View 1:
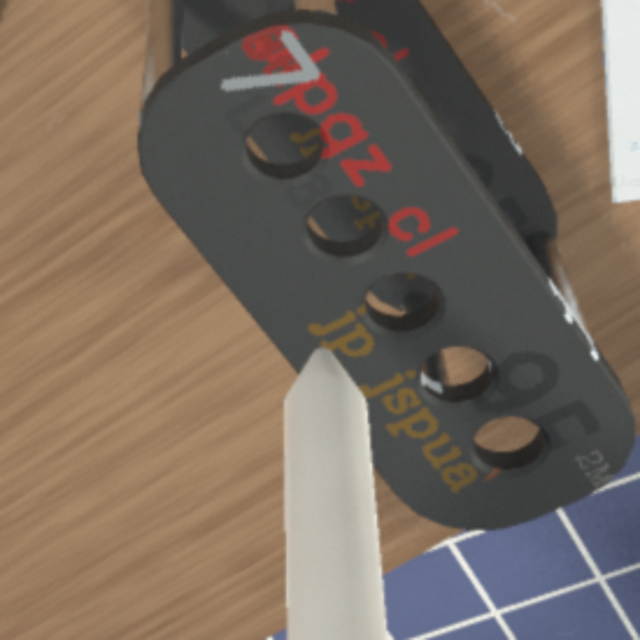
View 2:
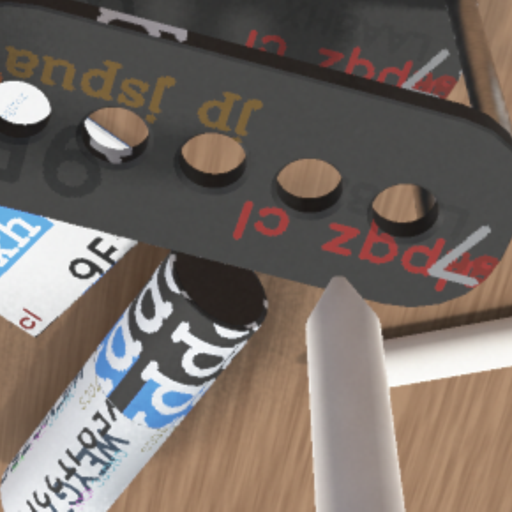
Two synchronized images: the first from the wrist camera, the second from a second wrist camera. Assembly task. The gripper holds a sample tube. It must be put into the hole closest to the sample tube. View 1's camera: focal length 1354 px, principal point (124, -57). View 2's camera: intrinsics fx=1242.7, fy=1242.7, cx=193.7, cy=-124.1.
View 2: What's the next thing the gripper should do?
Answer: Tilt the sample tube's back end 2° farther from the camera, pivoting on its tip. Shift the sample tube 3.1 mm left and 3.2 mm farther from the camera. Then push it straight in.
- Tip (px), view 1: (322, 355)
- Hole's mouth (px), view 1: (345, 230)
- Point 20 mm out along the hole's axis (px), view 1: (361, 341)
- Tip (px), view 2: (338, 283)
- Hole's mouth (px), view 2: (309, 189)
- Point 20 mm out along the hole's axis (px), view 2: (313, 294)
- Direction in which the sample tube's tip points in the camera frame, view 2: [0.04, -0.38, 0.92]
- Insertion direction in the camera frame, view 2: [0.06, -0.42, 0.91]
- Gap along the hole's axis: 21.6 mm
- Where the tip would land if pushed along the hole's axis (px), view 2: (331, 170)
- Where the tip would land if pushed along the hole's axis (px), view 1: (309, 234)
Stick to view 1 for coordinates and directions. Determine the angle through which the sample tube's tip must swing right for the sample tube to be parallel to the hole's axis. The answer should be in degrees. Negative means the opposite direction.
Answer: -2
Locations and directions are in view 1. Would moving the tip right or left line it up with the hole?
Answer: Right
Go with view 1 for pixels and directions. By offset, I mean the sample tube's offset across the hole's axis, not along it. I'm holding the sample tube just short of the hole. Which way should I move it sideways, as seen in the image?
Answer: Right.
